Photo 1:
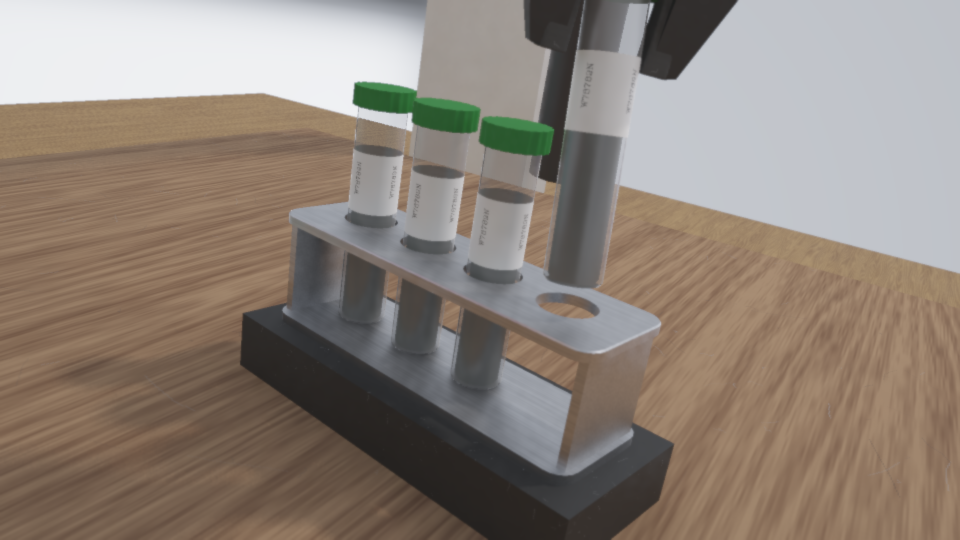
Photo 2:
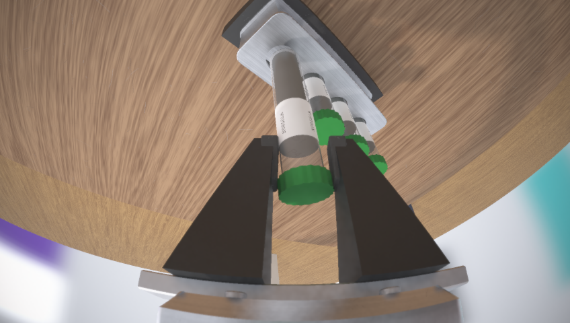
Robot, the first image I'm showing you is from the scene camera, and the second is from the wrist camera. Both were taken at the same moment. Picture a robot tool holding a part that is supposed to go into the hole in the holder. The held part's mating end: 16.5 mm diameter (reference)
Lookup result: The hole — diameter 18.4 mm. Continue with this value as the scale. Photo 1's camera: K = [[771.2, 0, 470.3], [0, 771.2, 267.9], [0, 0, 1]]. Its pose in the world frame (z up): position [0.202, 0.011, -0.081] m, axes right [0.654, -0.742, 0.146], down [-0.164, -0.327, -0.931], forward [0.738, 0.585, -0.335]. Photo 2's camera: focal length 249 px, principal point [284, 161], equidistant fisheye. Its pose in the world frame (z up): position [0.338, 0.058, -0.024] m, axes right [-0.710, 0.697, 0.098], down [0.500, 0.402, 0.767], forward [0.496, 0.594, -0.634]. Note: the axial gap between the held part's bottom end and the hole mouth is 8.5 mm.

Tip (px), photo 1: [572, 281]
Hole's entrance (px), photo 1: [567, 305]
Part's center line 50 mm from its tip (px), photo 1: [601, 95]
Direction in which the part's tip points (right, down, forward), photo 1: [-0.13, 0.97, 0.20]
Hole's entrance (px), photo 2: [281, 59]
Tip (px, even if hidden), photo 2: [284, 59]
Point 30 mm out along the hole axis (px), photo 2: [286, 85]
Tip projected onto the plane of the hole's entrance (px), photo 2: [282, 53]
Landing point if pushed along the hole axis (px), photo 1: [566, 309]
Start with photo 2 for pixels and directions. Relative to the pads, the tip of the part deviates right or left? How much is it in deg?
Left, 6.5°
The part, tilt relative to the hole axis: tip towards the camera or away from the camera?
Towards
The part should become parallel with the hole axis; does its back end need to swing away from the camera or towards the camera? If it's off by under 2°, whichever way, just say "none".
Towards
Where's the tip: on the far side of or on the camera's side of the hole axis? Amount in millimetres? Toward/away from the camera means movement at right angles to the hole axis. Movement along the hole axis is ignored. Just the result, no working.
Camera's side, 3.5 mm
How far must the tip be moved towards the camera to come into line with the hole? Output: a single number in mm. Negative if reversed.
-3.5
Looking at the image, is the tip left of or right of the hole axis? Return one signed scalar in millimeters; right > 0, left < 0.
1.7
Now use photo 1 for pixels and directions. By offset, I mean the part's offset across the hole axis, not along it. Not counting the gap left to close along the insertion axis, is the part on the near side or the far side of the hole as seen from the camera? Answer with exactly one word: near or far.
near
